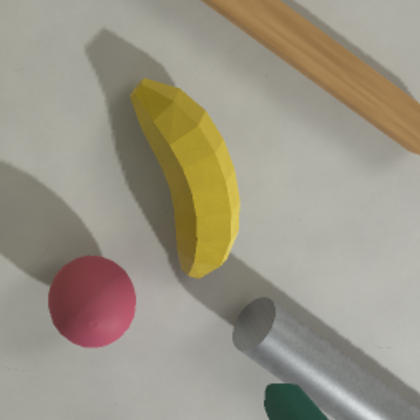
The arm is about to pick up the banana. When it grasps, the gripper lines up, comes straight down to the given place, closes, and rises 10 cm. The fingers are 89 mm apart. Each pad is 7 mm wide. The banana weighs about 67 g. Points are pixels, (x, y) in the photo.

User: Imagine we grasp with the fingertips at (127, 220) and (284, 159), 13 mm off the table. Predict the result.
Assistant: It's held firmly, and lifts cleanly.
